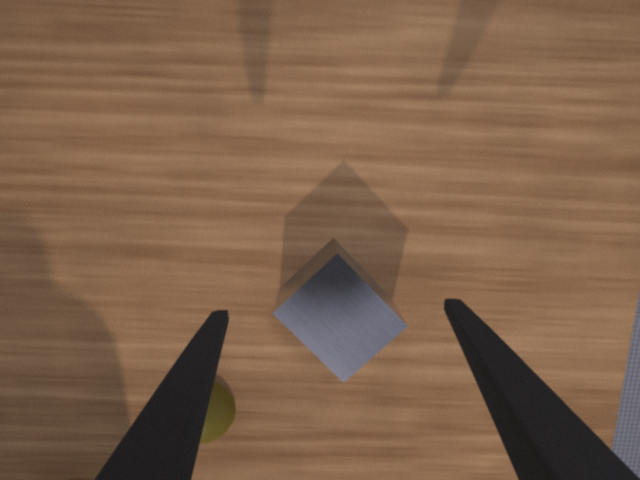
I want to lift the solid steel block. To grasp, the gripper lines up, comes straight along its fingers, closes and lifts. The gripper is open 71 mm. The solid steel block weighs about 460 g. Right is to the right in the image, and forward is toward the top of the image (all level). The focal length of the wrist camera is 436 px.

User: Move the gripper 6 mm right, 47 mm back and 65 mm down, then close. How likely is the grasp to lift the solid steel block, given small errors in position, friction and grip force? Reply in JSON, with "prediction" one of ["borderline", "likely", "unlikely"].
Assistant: {"prediction": "unlikely"}

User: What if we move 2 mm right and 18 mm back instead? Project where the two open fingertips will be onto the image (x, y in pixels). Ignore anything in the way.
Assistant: [235, 365] and [446, 354]

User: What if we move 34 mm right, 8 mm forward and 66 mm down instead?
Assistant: [326, 251] and [475, 243]

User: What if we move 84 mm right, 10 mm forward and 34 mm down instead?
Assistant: [451, 260] and [627, 252]

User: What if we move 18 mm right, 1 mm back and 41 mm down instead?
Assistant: [290, 282] and [458, 274]
